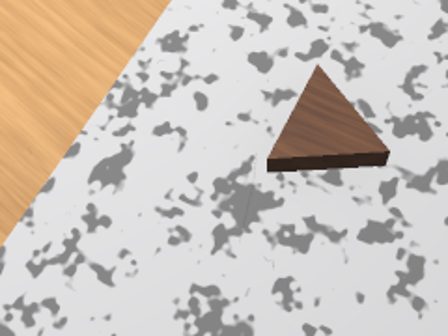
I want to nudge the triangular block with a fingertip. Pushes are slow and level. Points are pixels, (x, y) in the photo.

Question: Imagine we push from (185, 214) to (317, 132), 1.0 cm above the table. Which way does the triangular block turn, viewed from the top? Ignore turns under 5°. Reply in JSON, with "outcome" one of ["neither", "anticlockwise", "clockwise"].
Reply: {"outcome": "neither"}
